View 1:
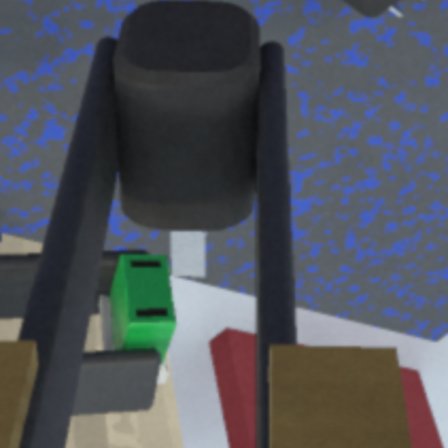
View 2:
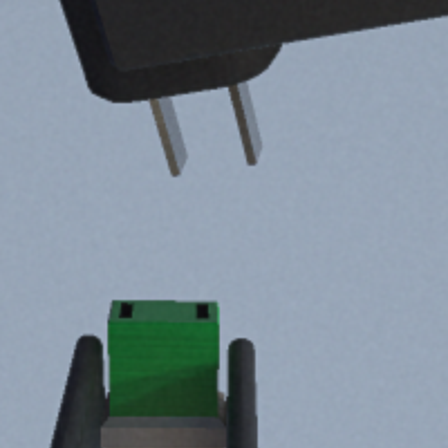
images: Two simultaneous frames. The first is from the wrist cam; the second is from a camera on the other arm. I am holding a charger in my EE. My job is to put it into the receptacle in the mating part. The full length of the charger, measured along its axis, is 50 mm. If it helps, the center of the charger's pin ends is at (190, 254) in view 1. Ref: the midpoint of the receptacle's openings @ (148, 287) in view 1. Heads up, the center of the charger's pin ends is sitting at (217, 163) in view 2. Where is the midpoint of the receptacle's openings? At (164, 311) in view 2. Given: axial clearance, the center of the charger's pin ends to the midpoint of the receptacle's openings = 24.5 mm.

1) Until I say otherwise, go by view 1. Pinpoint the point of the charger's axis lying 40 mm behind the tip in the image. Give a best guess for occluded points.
(189, 80)

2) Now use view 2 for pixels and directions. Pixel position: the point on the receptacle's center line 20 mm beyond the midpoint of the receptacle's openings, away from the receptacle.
(163, 194)

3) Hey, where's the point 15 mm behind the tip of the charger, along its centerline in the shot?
(193, 74)

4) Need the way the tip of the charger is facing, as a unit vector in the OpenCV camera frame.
[0.22, 0.78, 0.59]

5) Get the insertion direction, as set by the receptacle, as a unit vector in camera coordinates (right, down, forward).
[-0.04, 0.90, 0.44]

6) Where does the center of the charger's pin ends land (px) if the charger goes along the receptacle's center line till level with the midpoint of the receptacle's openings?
(215, 305)

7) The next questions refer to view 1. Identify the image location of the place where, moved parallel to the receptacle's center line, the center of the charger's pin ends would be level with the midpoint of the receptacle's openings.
(166, 321)

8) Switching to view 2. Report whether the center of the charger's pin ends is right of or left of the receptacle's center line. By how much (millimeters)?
Right, 8.6 mm

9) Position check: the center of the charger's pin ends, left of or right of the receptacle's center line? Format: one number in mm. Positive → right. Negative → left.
+8.6

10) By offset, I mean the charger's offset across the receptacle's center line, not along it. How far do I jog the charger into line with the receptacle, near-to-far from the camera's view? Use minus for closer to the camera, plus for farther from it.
-2.9 mm

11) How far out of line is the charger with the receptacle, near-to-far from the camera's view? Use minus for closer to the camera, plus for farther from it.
+2.9 mm

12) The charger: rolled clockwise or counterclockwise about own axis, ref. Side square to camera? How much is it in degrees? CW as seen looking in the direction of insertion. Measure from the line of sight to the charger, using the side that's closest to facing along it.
Clockwise, 17°

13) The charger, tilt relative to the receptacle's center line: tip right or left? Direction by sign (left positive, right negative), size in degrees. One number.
-15

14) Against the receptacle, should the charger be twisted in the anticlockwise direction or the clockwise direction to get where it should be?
anticlockwise

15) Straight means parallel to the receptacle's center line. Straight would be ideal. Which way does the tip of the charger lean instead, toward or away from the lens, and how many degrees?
Away from the lens, 10°

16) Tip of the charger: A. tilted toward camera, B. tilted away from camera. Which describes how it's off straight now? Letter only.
B
